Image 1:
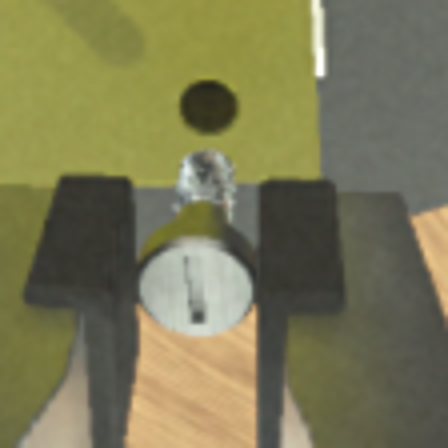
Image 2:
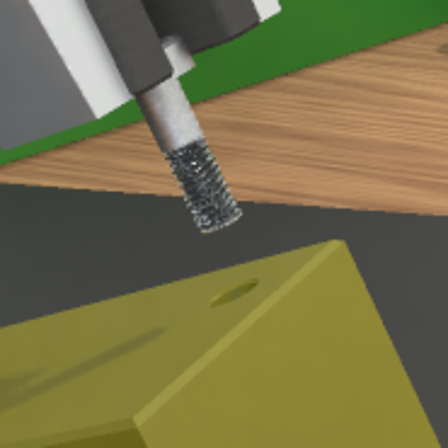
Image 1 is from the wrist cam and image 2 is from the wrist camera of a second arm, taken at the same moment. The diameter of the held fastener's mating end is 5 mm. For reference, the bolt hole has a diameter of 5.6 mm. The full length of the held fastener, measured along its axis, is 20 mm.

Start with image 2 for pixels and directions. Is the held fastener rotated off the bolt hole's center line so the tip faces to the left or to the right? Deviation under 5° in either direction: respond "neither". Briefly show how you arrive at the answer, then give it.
Tip at (221, 223)
10 mm back along its center line: (181, 140)
If it were straight, that would be at (181, 140)
The difference has a component of 0.0 px to the left
At about 9.57 px/mm, that's 0.0 / 9.57 = 0.0 mm
Its tail end leans asin(0.0 / 10) = 0° that way
=> neither
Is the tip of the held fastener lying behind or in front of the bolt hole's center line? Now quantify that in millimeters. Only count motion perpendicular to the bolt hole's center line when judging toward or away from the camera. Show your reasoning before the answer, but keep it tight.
Image 2: tip at (221, 223), bolt hole at (233, 292)
Image 1: tip at (207, 171), bolt hole at (208, 107)
Let g be the gap along the axis, d the offset away from image 2's camera, and s the offset to the right in image 2
s ≈ 2.1 mm
In image 2 it looks 7.1 mm out along the axis: 0.97 g + 0.23 d = 7.1
In image 1 it looks 5.9 mm out along the axis: 0.43 g - 0.7 d + 0.57 s = 5.9
Solving: g = 7.8 mm, d = -1.9 mm
=> 1.9 mm in front
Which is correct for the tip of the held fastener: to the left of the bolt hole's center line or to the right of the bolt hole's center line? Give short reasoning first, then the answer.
Tip at (221, 223), bolt hole at (233, 292)
Gap along the axis ≈ 7.8 mm
Pushed straight in, it lands at (252, 287)
Its miss has a component of 19.9 px to the right
Scale that way ≈ 9.32 px/mm
Offset = 19.9 / 9.32 = 2.1 mm
=> Right
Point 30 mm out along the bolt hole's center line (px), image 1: (191, 274)
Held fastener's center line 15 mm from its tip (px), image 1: (199, 256)
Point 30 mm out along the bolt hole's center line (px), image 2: (110, 42)
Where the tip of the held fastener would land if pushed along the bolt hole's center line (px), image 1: (210, 133)
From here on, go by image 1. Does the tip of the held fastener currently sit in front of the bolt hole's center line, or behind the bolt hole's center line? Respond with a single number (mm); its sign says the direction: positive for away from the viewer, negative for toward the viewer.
2.8
